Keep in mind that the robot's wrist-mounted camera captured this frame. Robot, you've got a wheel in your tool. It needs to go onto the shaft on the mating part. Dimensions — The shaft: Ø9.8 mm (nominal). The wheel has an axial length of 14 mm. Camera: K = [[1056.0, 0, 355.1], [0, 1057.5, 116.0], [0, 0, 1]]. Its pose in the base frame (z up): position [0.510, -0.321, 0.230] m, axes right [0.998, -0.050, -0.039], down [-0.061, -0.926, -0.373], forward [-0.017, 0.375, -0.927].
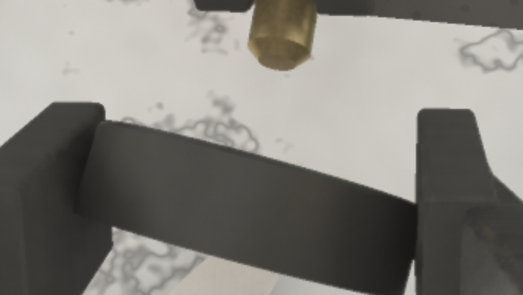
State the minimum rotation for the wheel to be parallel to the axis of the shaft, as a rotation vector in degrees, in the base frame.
[-13, 2, 8]
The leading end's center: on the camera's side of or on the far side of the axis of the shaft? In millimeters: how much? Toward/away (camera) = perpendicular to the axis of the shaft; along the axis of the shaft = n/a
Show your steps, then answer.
Leading end at [264, 165], shaft at [276, 62]
Gap along the axis ≈ 15.7 mm
Pushed straight on, it lands at [281, 68]
Its miss has a component of 4.2 px away from the camera
Scale that way ≈ 2.56 px/mm
Offset = 4.2 / 2.56 = 1.6 mm
=> far side, 1.6 mm
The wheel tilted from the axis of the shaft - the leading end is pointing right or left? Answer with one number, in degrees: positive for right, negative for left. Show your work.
Leading end at [264, 165]
10 mm back along its center line: [246, 231]
If it were straight, that would be at [253, 230]
The difference has a component of 6.8 px left
At about 6.93 px/mm, that's 6.8 / 6.93 = 1.0 mm
Its tail end leans asin(1.0 / 10) = 6° that way, so its leading end points right
=> 6
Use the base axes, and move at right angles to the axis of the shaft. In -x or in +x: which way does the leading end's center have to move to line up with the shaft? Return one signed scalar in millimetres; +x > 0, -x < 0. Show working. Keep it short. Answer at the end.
Move right ≈ -0.8 mm, along [0.97, -0.18, -0.18]
Move away from the camera ≈ -1.6 mm, along [-0.17, 0.05, -0.98]
x: -0.8 × 0.97 + -1.6 × -0.17 = -0.5 mm
=> -0.5
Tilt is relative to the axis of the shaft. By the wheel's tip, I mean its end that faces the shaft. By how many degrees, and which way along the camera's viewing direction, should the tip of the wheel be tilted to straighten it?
15° away from the camera
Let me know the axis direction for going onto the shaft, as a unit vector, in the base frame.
[0.18, 0.98, 0.01]
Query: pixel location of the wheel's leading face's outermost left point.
[102, 120]
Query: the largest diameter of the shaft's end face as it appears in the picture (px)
38 px
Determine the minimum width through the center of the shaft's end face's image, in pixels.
15 px
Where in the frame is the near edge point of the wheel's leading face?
[261, 155]
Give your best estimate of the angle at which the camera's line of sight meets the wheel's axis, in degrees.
87°
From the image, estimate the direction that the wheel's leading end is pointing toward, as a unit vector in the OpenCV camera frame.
[0.26, -0.96, 0.11]
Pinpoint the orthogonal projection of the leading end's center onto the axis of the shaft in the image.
[259, 160]
